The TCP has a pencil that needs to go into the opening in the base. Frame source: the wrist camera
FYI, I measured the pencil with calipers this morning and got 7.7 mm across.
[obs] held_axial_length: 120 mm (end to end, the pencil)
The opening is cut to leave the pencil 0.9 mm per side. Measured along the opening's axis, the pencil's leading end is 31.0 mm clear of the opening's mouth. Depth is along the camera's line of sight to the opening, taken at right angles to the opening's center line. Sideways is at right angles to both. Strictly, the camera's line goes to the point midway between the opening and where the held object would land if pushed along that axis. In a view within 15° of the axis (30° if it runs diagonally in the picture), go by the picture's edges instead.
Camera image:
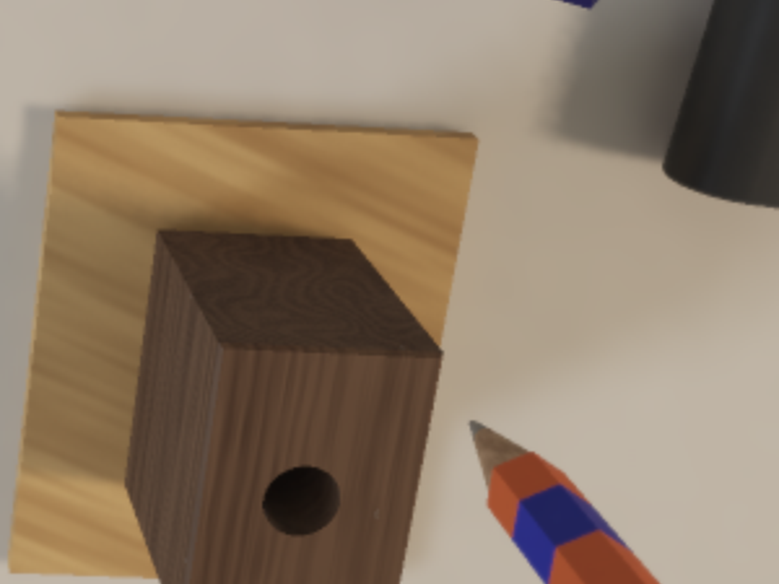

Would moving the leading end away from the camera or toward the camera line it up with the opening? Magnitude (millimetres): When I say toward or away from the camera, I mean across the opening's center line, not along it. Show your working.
Leading end at [472, 423], opening at [301, 501]
Gap along the axis ≈ 31.0 mm
Pushed straight in, it lands at [381, 306]
Its miss has a component of 126.2 px toward the camera
Scale that way ≈ 7.44 px/mm
Offset = 126.2 / 7.44 = 17.0 mm
Answer: away, 17.0 mm
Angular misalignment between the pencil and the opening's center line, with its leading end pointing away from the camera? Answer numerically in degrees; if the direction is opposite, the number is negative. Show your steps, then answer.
If it were straight, the pencil would be seen about 32° from end-on
It's seen about 28° from end-on
Its rear end leans 32 - 28 = 4° toward the camera, so its leading end points away from the camera
Answer: 4
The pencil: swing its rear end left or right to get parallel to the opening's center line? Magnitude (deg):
0°
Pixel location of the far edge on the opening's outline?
[320, 529]
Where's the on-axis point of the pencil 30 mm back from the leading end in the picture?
[577, 553]
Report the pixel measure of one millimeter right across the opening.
8.3
